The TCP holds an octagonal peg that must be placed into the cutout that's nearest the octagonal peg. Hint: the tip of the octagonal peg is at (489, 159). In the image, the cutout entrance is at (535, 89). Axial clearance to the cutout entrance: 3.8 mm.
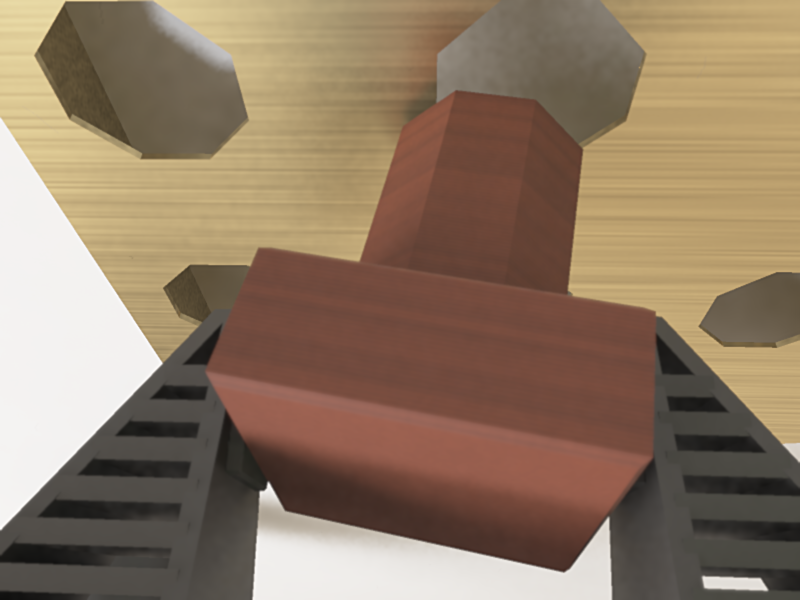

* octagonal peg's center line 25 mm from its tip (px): (465, 274)
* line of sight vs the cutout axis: 39 deg
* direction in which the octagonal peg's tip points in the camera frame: [0.22, -0.81, 0.54]
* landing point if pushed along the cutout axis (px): (488, 144)
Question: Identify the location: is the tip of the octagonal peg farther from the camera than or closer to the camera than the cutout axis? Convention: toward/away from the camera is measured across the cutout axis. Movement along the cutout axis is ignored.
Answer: farther
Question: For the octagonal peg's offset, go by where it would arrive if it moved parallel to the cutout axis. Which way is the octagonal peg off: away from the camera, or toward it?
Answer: away
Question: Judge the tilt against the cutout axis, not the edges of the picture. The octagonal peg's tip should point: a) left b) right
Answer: a
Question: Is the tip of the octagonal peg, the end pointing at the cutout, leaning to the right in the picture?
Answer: Yes
